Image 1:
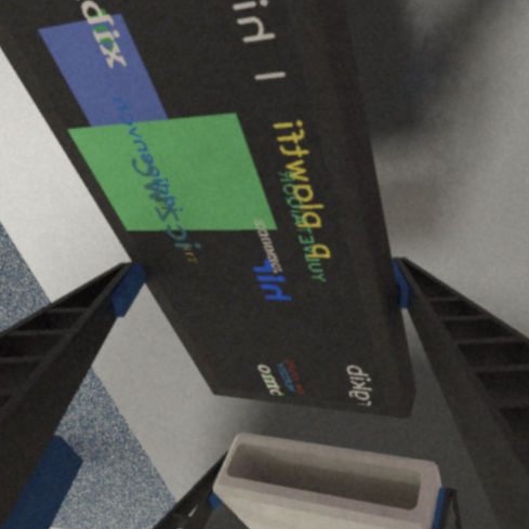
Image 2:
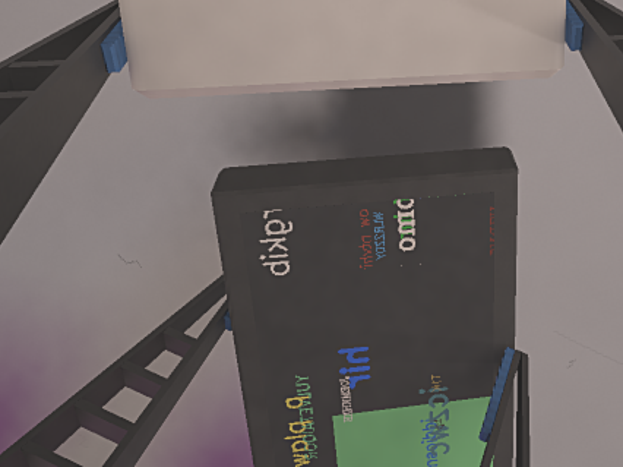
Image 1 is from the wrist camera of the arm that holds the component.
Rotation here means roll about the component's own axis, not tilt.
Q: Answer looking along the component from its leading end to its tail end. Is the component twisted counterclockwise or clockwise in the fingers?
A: Counterclockwise
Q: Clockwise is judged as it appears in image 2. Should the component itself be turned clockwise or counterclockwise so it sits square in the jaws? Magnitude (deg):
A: Clockwise, 23 degrees
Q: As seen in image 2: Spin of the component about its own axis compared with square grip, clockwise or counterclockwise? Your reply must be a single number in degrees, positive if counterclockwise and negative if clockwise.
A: 23
